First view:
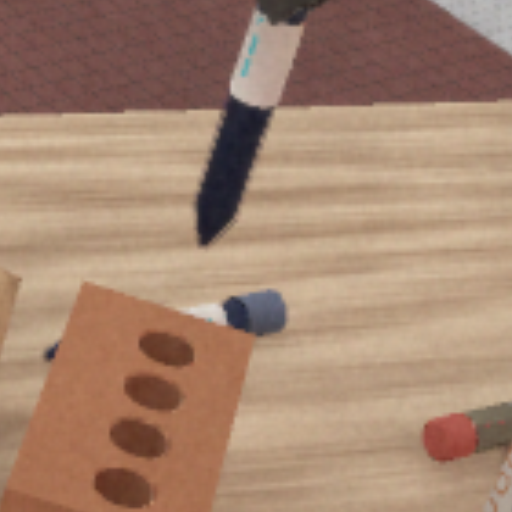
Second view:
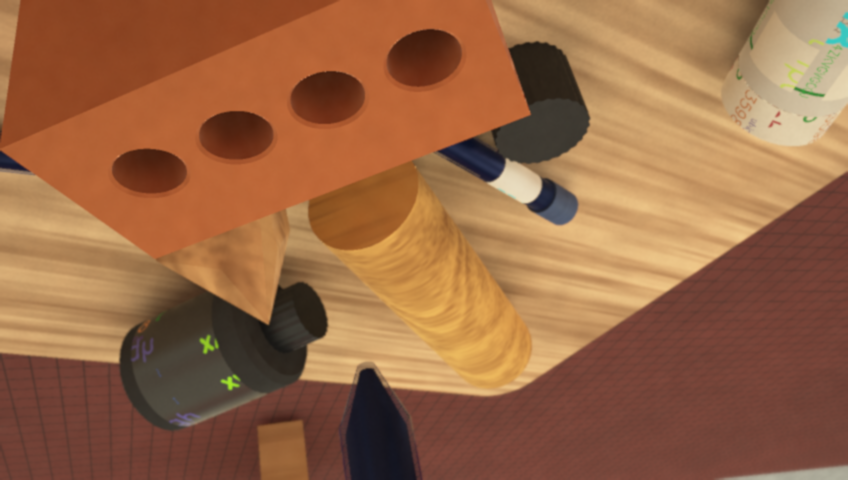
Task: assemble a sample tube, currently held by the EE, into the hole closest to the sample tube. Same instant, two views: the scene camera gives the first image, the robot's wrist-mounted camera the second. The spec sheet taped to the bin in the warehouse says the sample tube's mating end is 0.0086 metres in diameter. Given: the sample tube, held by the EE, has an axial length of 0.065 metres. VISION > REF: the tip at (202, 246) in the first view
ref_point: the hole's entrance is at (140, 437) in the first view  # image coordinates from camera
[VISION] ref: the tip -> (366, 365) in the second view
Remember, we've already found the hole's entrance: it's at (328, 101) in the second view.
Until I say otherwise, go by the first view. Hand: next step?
It's lined up and straight, so push it straight in.
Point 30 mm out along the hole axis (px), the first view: (182, 309)
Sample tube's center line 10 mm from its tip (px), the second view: (378, 444)
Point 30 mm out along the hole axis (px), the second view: (355, 268)
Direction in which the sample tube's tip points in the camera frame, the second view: [-0.18, -0.82, 0.54]
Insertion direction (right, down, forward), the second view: [-0.18, -0.82, 0.54]
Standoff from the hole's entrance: 44 mm
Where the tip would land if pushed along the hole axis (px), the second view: (325, 103)
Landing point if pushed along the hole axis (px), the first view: (139, 434)
